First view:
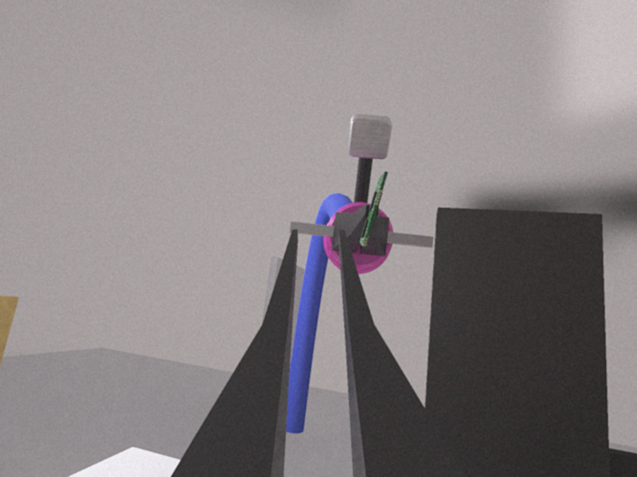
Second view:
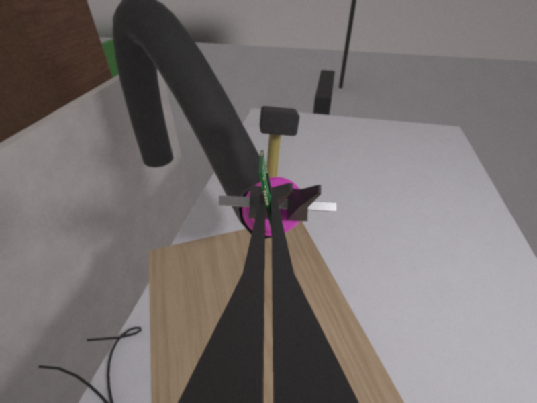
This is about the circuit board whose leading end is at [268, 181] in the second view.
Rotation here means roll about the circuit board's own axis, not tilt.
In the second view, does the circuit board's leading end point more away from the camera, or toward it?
Away
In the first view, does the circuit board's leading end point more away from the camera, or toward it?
Toward
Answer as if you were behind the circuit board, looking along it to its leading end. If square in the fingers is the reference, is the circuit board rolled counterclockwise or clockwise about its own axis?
Counterclockwise
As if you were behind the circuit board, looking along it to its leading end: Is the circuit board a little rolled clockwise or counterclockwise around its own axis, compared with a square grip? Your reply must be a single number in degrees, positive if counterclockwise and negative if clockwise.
10
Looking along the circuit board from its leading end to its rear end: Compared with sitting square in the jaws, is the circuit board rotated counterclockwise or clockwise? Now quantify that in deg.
Clockwise, 10°
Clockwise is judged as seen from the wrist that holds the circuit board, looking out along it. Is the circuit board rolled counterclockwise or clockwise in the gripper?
Counterclockwise
